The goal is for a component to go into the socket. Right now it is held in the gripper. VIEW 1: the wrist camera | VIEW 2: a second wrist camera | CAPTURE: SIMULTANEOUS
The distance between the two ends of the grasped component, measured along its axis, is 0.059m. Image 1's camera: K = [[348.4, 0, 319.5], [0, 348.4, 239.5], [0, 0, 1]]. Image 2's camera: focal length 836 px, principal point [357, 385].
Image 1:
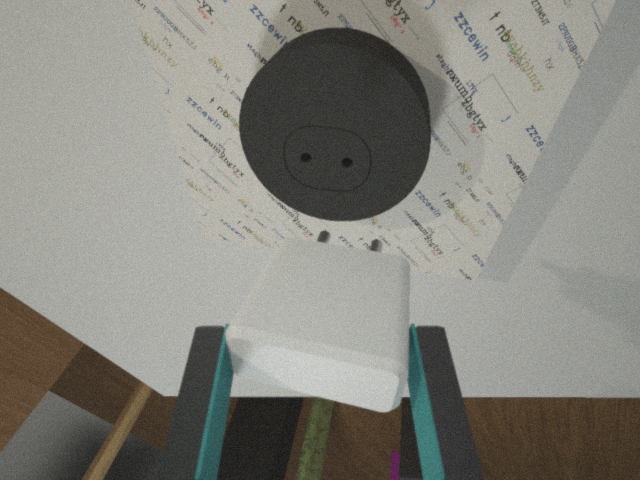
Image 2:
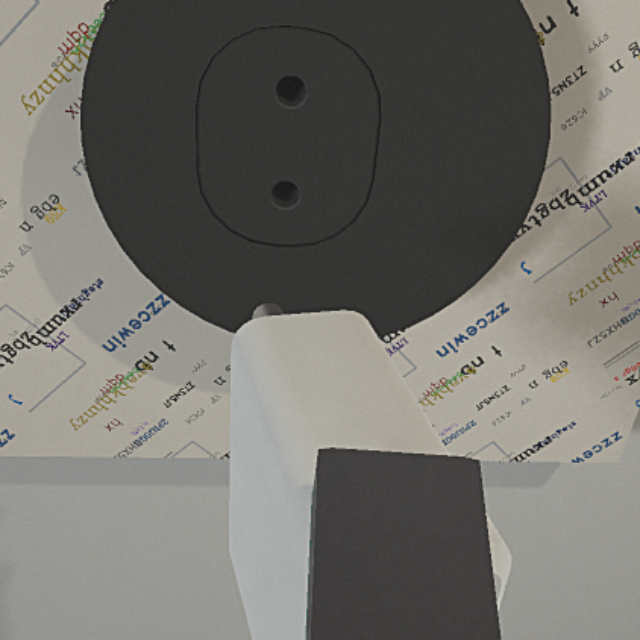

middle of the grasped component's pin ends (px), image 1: [350, 239]
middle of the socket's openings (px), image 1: [326, 160]
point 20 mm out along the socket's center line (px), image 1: [317, 186]
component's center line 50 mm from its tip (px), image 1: [319, 343]
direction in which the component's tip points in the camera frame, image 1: [0.23, -0.51, 0.83]
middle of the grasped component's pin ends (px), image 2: [264, 369]
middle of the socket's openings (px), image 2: [288, 145]
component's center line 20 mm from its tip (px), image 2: [298, 454]
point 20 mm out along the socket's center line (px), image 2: [292, 191]
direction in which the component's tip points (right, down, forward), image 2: [-0.30, -0.57, 0.77]
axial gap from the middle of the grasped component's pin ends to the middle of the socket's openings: 44.2 mm
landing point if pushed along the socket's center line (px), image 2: [262, 235]
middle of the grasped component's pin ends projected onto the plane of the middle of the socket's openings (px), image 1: [365, 173]
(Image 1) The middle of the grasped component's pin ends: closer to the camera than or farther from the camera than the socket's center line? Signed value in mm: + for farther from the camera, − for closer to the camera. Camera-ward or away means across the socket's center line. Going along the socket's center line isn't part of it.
0.5
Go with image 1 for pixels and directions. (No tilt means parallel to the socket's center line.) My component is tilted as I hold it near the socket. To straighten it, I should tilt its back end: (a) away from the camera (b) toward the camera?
a
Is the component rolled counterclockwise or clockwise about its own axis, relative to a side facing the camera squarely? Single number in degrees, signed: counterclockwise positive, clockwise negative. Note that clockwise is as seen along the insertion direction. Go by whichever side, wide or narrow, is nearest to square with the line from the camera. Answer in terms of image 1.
8
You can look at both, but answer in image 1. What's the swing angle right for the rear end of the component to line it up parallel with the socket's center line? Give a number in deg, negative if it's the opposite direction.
4
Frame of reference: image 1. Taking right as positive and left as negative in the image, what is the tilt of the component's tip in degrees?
4°
